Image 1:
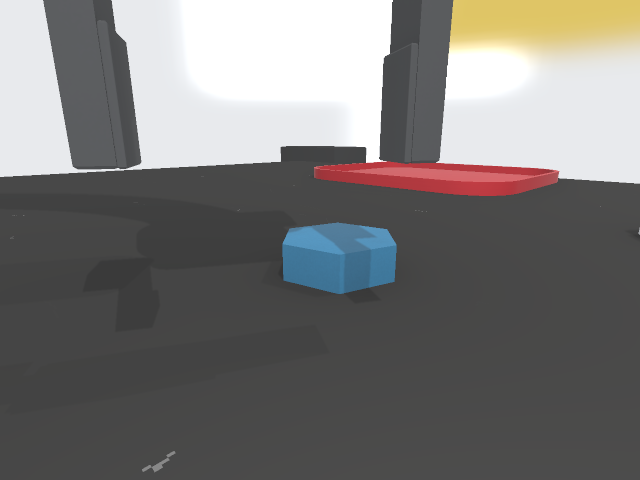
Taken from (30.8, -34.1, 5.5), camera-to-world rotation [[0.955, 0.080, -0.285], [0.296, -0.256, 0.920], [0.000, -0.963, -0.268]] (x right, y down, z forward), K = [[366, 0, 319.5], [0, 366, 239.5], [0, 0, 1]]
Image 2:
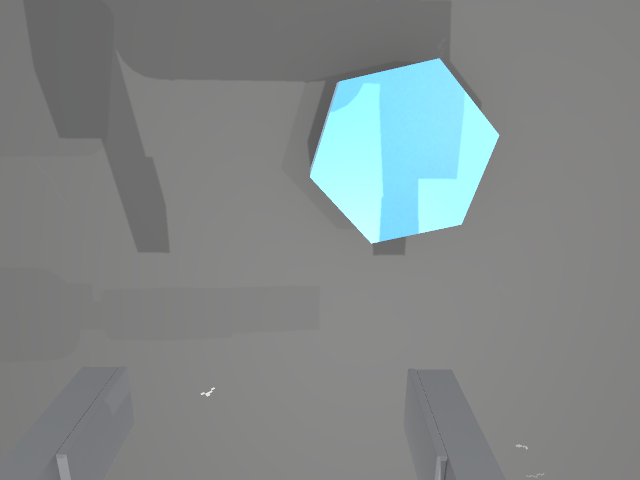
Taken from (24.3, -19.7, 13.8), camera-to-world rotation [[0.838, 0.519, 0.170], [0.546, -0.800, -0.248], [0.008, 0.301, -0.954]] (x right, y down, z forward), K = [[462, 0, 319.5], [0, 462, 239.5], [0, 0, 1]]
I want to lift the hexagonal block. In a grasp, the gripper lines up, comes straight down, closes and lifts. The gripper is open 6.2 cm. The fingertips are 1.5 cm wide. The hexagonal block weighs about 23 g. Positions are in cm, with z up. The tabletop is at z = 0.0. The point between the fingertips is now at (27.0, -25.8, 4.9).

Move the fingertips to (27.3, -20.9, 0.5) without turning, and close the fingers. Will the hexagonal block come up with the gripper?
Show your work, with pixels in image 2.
Open fingertips: (272, 186) and (484, 189)
Their height above the table: 0.5 cm
Way in: clear.
The fingers overlap it by 1.0 cm from their tips.
Width at the pads: 4.6 cm
Once gripped, the pads press on it about 10° from head-on.
Weight: about 23 g
Center of mass: (398, 152), 1.0 cm horizontally from the middle of where it's gripped
The pads can hold that.
Answer: Yes

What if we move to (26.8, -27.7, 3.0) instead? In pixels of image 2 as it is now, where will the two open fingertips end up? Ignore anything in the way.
(118, 400) and (345, 402)

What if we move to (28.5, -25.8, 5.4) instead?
(181, 442) and (461, 443)
